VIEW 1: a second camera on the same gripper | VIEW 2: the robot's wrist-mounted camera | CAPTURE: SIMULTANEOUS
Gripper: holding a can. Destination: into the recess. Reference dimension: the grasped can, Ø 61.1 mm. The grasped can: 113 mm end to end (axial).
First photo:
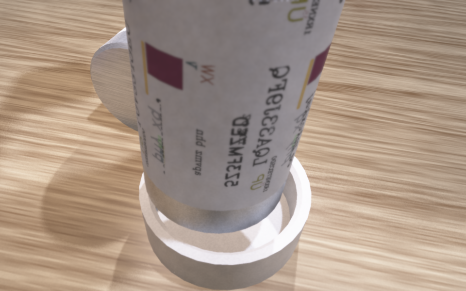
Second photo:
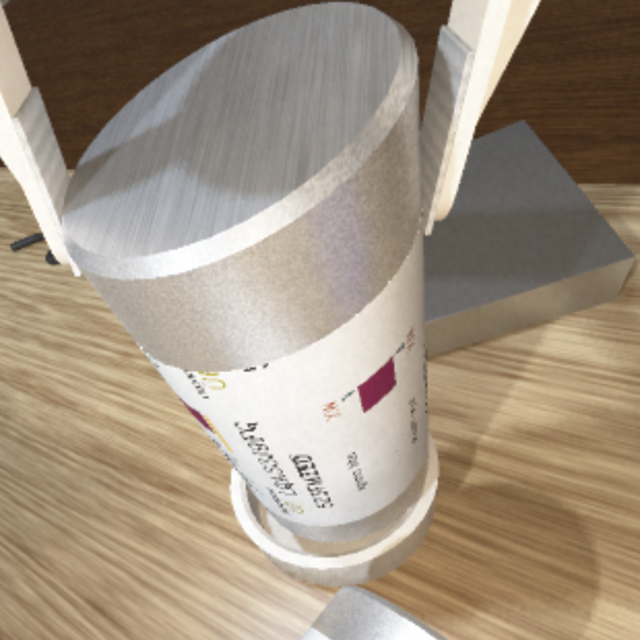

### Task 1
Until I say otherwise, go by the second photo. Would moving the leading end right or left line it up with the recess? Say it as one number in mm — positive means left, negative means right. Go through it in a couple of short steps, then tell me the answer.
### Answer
Leading end at (338, 465), recess at (327, 470)
Gap along the axis ≈ 5.5 mm
Pushed straight in, it lands at (340, 472)
Its miss has a component of 11.9 px right
Scale that way ≈ 2.72 px/mm
Offset = 11.9 / 2.72 = 4.4 mm
Answer: 4.4

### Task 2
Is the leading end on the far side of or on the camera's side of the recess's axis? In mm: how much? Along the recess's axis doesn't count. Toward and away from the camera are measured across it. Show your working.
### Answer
The second photo: leading end at (338, 465), recess at (327, 470)
The first photo: leading end at (215, 175), recess at (226, 183)
Let g be the gap along the axis, d the offset away from the second photo's camera, and s the offset to the right in the second photo
s ≈ 4.4 mm
In the second photo it looks 0.4 mm out along the axis: 0.51 g + 0.86 d - 0.02 s = 0.4
In the first photo it looks 3.2 mm out along the axis: 0.62 g - 0.66 d - 0.43 s = 3.2
Solving: g = 5.4 mm, d = -2.6 mm
Answer: camera's side, 2.6 mm
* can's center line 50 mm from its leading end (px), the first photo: (224, 81)
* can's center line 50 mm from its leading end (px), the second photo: (305, 377)
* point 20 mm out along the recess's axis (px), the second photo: (318, 441)
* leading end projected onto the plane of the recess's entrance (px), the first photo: (214, 183)
